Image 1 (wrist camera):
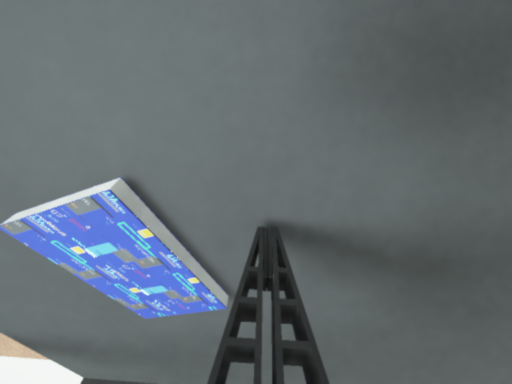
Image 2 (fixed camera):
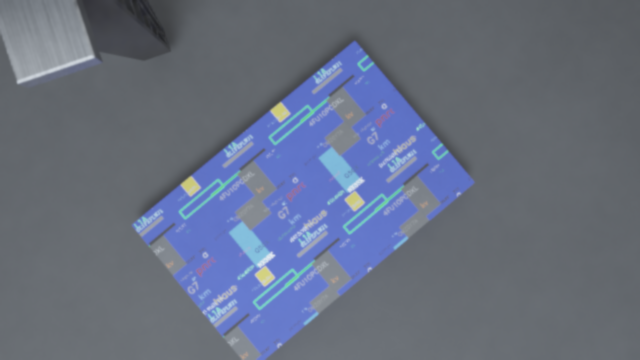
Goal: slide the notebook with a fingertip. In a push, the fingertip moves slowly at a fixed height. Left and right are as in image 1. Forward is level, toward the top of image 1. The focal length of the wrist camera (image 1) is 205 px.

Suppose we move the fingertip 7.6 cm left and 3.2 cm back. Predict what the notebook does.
It slides along with almost no turn.

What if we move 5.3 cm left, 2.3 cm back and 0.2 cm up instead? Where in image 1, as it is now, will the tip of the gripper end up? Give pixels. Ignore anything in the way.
(188, 256)

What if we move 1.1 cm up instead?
(267, 250)

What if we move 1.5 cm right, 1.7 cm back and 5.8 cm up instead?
(301, 364)

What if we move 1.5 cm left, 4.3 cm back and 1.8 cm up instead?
(243, 296)
